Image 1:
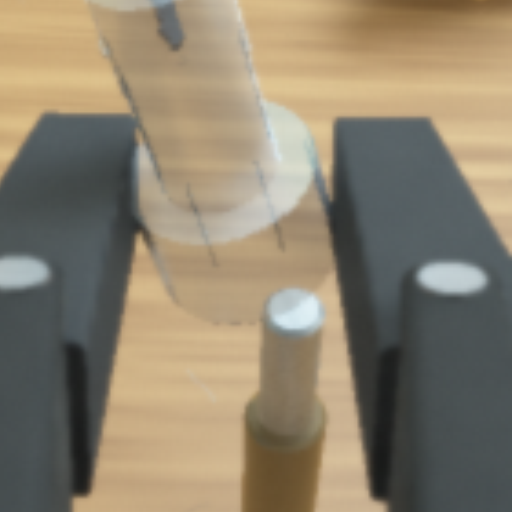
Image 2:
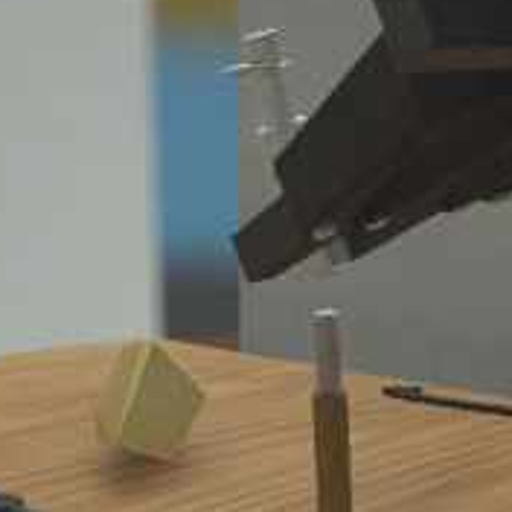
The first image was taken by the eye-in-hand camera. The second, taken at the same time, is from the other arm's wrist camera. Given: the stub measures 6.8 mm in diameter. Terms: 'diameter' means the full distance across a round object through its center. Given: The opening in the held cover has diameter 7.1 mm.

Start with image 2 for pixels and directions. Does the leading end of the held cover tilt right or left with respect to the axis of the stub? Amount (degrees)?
10° right

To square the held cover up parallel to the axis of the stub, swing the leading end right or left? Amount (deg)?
10° left

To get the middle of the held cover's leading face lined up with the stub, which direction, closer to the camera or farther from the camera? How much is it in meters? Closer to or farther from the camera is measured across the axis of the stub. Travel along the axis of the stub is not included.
0.0050 m farther

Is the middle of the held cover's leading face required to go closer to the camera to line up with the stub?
no

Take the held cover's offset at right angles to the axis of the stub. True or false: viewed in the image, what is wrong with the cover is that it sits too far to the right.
False

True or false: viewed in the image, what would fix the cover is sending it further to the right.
True

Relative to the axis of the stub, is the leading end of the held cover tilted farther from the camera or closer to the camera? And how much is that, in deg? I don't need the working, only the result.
9° farther

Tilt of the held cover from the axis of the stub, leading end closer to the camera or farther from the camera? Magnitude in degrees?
9° farther
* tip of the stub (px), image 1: x=293, y=308
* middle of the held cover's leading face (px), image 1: x=248, y=251
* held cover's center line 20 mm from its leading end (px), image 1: x=200, y=112
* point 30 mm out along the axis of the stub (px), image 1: x=307, y=115
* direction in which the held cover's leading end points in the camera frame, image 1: [0.23, 0.79, 0.58]
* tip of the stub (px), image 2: x=326, y=312
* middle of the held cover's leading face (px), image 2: x=315, y=269
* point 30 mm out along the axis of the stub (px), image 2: x=320, y=198
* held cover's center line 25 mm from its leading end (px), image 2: x=293, y=174
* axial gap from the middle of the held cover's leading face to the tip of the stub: 0.0126 m
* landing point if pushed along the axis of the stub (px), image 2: x=317, y=317
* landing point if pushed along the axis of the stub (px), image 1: x=246, y=324

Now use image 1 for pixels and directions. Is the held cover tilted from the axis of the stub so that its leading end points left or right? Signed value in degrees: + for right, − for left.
13

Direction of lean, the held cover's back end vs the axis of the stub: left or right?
left
